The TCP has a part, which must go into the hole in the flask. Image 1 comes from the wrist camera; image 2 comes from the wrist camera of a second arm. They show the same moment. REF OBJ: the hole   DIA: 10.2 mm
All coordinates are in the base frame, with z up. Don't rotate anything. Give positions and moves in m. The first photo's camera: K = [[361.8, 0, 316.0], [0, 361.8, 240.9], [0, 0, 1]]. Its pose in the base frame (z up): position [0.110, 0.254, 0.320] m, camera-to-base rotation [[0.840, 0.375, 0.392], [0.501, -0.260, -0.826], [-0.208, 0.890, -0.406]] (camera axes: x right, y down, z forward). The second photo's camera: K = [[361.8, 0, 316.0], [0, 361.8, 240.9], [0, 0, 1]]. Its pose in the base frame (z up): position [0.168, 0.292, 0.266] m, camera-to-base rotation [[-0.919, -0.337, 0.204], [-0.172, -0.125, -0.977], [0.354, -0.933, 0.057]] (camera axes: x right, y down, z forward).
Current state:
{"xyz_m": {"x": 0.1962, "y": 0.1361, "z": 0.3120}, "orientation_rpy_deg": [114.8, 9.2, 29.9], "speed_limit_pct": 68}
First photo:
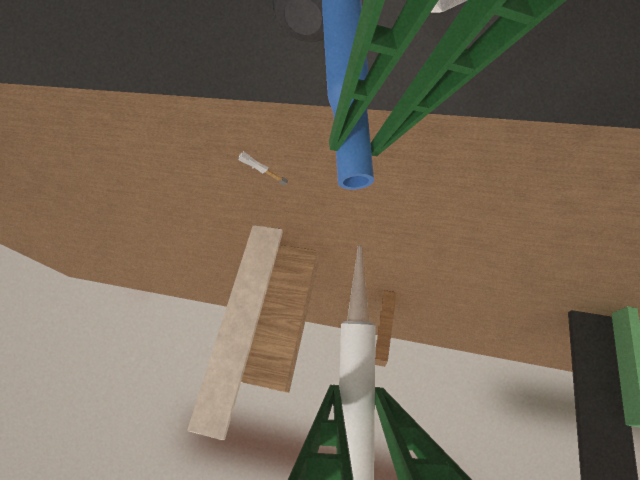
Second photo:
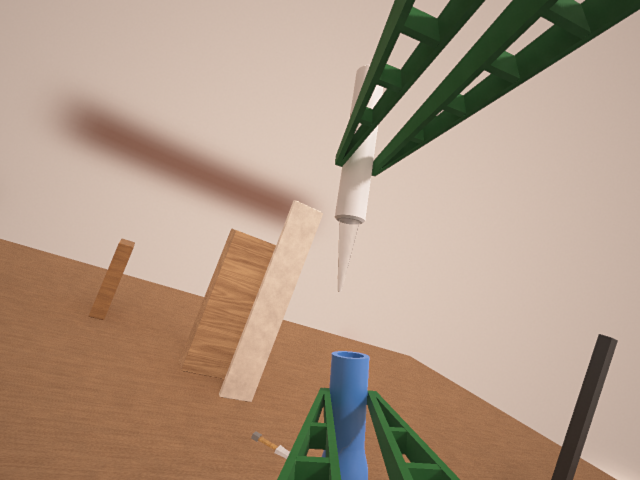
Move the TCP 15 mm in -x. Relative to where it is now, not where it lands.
{"x": -0.0150, "y": 0.0000, "z": 0.0000}
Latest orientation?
[114.8, 9.2, 29.9]
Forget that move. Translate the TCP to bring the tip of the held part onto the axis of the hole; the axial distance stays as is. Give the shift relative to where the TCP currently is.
{"x": -0.0065, "y": 0.0095, "z": 0.0020}
